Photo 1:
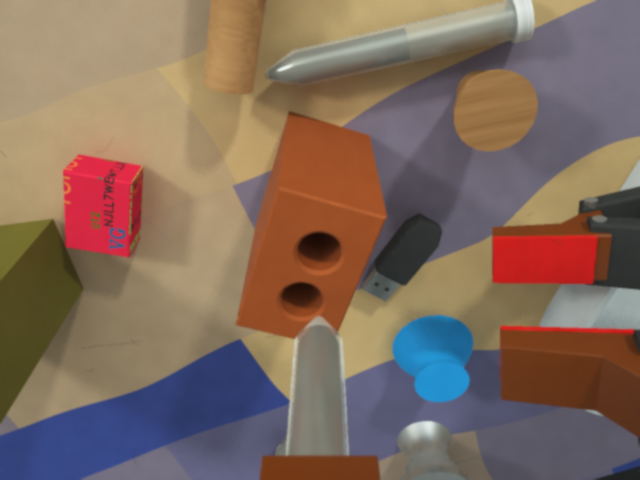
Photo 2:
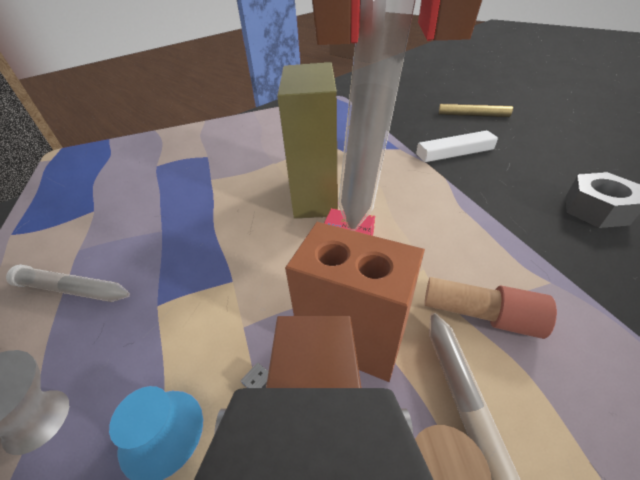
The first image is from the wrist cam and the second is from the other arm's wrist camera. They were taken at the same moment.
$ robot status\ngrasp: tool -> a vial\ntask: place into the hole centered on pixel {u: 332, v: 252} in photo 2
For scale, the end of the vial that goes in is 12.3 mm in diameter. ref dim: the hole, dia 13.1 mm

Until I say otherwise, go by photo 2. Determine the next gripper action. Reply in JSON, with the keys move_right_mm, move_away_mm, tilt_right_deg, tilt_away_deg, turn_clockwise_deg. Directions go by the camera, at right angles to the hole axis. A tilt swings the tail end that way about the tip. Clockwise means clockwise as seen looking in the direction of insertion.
{"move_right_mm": -7.7, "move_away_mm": 5.9, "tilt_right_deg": -5, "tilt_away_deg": 0, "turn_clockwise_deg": 0}
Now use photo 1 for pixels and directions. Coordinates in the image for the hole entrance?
(301, 302)
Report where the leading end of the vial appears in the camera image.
(318, 320)
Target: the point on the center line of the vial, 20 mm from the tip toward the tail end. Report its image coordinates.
(318, 368)
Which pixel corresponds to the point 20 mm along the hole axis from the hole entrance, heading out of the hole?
(299, 346)
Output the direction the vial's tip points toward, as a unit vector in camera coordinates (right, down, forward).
[0.01, -0.43, 0.90]
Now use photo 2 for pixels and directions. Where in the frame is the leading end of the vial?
(352, 228)
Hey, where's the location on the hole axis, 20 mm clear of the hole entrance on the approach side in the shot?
(331, 216)
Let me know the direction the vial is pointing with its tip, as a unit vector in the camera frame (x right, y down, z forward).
[-0.03, 0.72, 0.69]
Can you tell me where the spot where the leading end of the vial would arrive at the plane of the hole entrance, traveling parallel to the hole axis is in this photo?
(351, 263)
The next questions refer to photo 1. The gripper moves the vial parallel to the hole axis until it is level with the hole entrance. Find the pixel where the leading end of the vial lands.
(319, 280)
